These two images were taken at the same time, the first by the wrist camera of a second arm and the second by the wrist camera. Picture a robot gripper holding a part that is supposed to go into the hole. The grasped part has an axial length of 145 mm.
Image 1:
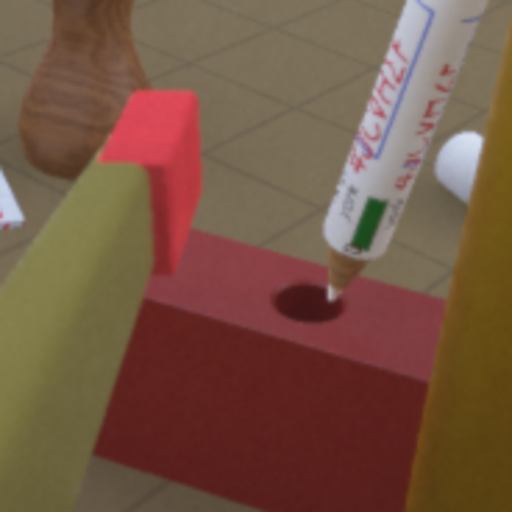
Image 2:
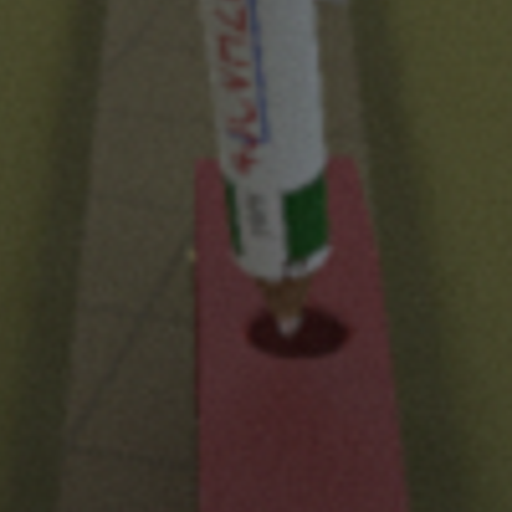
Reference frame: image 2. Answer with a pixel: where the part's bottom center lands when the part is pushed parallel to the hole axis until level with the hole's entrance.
(289, 348)
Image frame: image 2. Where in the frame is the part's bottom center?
(289, 331)
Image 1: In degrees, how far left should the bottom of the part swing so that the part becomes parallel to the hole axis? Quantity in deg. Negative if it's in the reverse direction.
-11
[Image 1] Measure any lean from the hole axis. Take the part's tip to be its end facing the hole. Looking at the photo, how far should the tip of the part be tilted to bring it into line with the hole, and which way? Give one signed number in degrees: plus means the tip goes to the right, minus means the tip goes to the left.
11°
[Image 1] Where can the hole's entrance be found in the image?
(309, 300)
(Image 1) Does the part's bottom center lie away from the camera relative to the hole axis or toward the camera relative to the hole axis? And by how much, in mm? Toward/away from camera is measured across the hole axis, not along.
Toward, 3.0 mm
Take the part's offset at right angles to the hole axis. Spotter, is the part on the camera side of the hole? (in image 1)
Yes
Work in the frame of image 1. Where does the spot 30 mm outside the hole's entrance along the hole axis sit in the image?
(322, 165)
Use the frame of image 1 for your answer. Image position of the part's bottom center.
(331, 298)
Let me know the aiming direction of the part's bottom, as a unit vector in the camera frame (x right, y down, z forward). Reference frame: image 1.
[-0.30, 0.78, 0.55]
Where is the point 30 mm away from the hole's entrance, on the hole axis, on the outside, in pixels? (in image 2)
(302, 138)
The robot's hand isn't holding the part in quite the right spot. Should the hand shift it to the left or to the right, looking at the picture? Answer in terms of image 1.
It should shift it to the left.
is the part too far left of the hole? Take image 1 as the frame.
no
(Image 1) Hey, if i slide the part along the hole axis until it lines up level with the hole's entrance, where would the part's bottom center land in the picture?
(329, 310)
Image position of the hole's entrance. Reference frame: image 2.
(297, 328)
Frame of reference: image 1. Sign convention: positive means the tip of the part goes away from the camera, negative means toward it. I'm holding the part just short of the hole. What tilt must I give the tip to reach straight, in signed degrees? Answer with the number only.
-10
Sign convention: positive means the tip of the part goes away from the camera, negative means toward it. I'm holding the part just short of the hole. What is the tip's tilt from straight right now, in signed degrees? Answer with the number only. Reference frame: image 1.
10
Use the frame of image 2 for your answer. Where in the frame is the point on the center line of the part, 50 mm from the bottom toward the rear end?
(261, 39)
